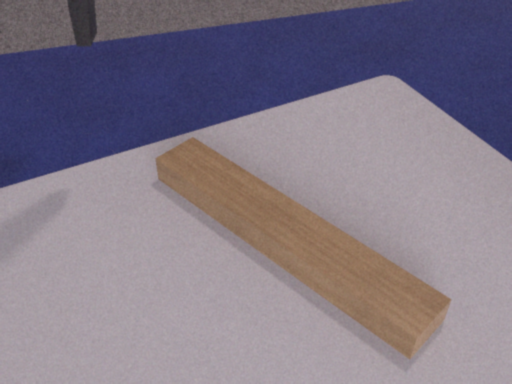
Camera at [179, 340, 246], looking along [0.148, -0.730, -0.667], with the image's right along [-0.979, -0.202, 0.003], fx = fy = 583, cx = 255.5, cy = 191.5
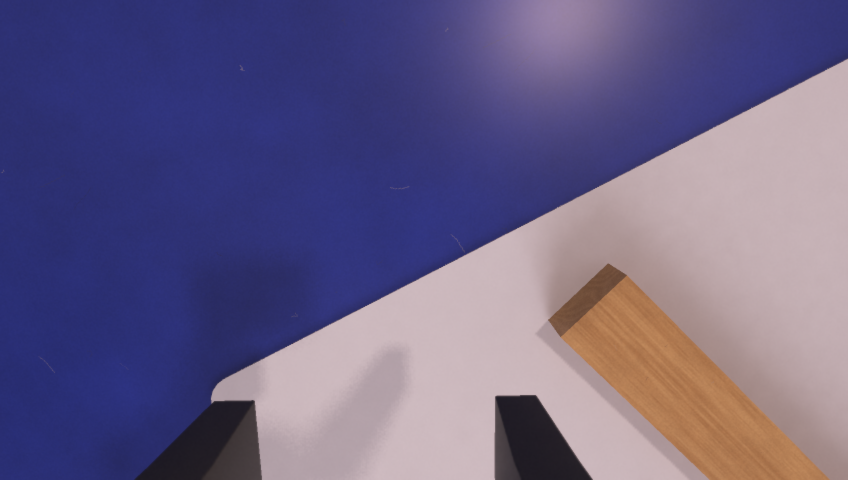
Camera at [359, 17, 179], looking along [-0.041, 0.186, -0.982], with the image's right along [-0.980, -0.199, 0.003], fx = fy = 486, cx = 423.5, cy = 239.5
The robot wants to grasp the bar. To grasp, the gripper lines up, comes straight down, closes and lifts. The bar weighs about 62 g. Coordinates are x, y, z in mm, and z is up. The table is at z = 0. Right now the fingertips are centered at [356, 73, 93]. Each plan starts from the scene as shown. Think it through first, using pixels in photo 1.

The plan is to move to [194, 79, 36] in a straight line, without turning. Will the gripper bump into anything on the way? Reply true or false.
Path of the gripper's tip: [38, 38] to [321, 163]
Height above the table: 93 mm to 36 mm
Nothing is in the way.
Answer: false

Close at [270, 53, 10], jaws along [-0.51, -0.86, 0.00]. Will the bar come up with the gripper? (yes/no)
Open fingertips: [180, 171] and [231, 139]
Their height above the table: 10 mm
Way in: a finger hits the bar at [179, 174].
Answer: no

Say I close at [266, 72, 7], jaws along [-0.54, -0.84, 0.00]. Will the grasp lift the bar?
Open fingertips: [176, 194] and [231, 160]
Their height above the table: 7 mm
Way in: clear.
The fingers overlap it by 10 mm from their tips.
Width at the pads: 30 mm
Once gripped, the pads press on it head-on.
Weight: about 62 g
Center of mass: [284, 230], 68 mm horizontally from the middle of where it's gripped
The pads can hold that.
Answer: Yes.

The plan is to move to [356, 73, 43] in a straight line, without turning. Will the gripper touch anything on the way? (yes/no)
Path of the gripper's tip: [38, 38] to [58, 114]
Height above the table: 93 mm to 43 mm
Nothing is in the way.
Answer: no

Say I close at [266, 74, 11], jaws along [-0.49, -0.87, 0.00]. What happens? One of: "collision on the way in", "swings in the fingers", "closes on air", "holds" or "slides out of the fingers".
Open fingertips: [175, 193] and [228, 157]
Their height above the table: 11 mm
Way in: clear.
The fingers overlap it by 6 mm from their tips.
Width at the pads: 31 mm
Once gripped, the pads press on it head-on.
Weight: about 62 g
Center of mass: [284, 230], 67 mm horizontally from the middle of where it's gripped
The pads can hold that.
Answer: holds
